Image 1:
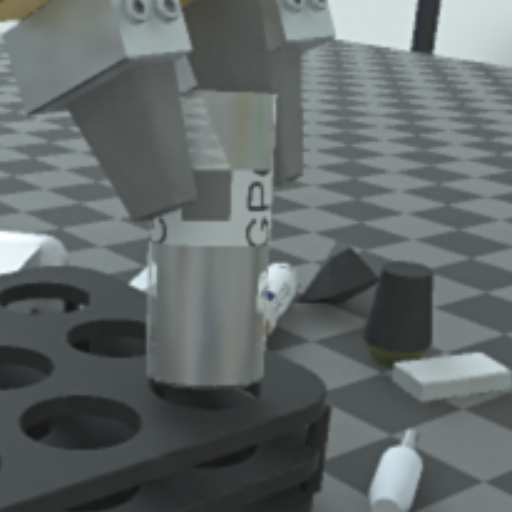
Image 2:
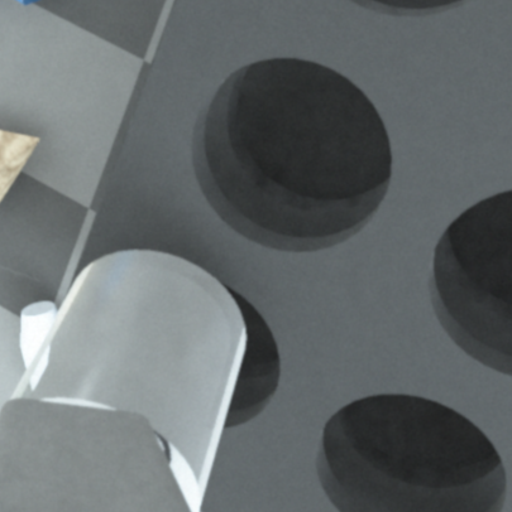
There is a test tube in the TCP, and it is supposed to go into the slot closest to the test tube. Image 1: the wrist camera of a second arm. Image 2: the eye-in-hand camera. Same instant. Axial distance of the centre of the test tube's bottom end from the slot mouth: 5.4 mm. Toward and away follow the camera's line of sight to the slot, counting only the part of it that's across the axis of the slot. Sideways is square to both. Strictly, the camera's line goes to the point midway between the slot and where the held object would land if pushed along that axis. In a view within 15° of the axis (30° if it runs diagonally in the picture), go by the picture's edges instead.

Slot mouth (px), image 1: (205, 384)
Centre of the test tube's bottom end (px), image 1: (204, 378)
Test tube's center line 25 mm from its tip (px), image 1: (208, 264)
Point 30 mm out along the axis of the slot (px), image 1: (213, 259)
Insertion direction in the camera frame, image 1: [-0.03, 0.89, 0.46]
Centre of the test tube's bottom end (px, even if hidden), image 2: (157, 320)
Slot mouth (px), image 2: (193, 353)
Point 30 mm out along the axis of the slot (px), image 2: (108, 473)
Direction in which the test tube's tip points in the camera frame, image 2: [0.27, -0.56, 0.78]
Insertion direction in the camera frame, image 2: [0.40, -0.40, 0.83]
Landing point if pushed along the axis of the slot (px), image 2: (171, 303)
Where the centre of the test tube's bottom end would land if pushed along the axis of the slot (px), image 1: (202, 400)
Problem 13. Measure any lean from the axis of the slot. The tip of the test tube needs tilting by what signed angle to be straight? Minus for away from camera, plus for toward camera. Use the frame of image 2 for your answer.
-5°
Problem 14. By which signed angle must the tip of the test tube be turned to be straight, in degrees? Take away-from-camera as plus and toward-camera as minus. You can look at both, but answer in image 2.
+5°
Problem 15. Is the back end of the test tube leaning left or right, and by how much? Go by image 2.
Right, 11°
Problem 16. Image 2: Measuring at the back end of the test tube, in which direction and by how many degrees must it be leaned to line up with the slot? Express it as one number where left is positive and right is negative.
+11°
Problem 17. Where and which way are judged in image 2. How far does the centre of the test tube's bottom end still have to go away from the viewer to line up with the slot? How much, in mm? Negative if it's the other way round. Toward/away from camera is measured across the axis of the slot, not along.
5
